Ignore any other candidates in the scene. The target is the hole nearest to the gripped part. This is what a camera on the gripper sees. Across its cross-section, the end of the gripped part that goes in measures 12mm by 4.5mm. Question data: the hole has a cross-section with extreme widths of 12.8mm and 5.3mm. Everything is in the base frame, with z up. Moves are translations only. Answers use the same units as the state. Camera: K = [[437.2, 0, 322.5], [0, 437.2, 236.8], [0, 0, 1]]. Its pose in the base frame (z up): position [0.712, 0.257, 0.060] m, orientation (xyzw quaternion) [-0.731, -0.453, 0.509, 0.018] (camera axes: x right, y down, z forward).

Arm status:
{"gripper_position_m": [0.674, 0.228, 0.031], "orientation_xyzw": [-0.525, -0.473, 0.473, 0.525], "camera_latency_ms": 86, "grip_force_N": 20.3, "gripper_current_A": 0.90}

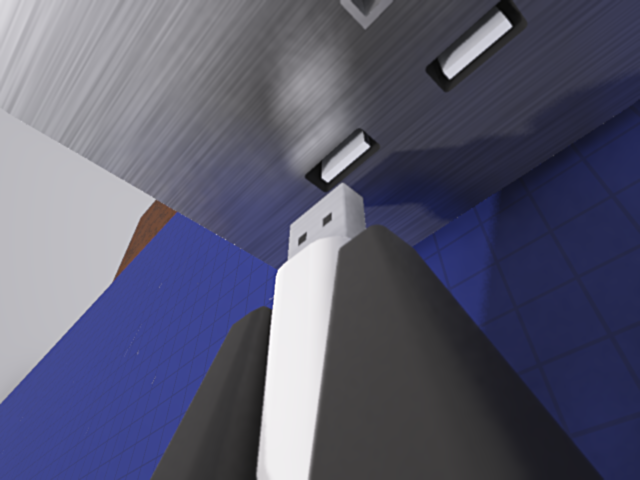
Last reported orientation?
[-0.525, -0.473, 0.473, 0.525]
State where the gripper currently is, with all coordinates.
[0.674, 0.228, 0.031]
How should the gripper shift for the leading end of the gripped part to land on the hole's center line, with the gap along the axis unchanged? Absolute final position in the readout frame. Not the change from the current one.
[0.675, 0.233, 0.032]
